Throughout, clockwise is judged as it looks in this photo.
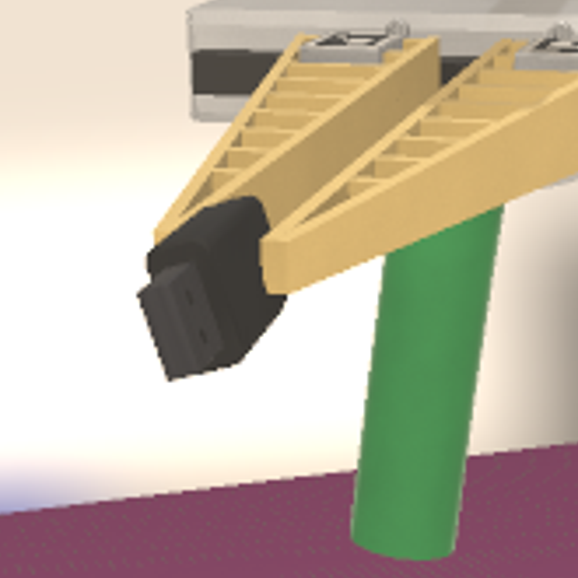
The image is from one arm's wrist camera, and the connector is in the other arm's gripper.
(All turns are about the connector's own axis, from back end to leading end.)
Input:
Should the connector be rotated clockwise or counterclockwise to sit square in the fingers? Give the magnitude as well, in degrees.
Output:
18° clockwise
